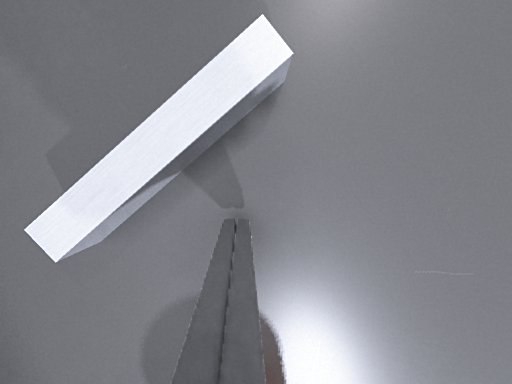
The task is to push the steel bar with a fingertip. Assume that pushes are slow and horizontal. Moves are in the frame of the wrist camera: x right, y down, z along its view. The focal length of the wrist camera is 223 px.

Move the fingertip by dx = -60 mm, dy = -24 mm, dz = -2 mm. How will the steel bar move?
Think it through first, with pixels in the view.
The push goes from (236, 222) to (119, 176).
In the view, it goes mostly left.
The center of mass is at (167, 148).
The push's line passes below the center of mass.
Pushing left, below the center of mass, turns it clockwise.
Answer: It slides, and turns clockwise by about 15° (seen from above).
